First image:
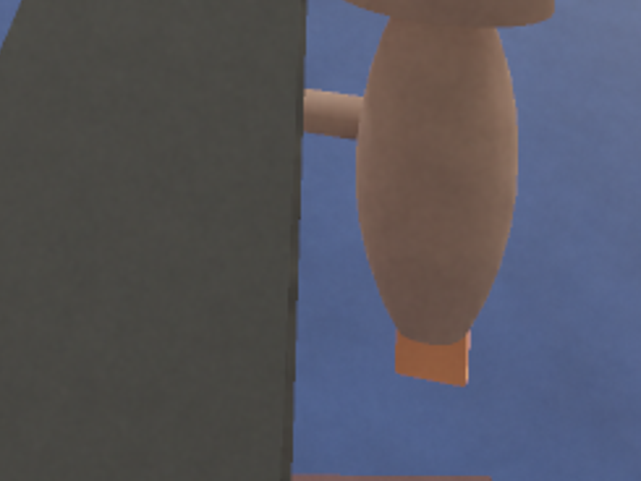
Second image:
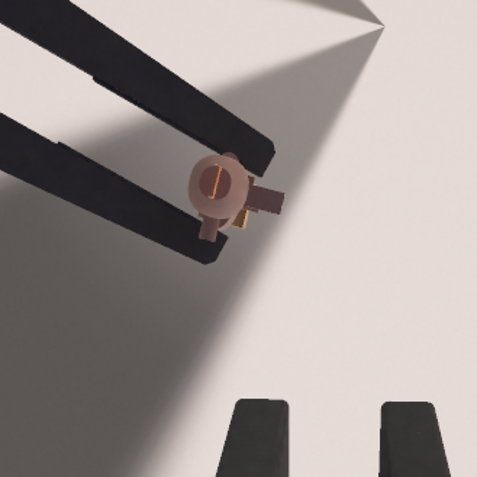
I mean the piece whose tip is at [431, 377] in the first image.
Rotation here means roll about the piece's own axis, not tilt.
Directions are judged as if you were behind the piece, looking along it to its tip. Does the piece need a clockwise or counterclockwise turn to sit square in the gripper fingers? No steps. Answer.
Counterclockwise

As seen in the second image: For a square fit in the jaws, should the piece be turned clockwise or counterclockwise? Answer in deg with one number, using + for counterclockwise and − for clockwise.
-15

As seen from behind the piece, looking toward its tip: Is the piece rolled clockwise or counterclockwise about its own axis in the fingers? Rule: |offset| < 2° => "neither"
Clockwise
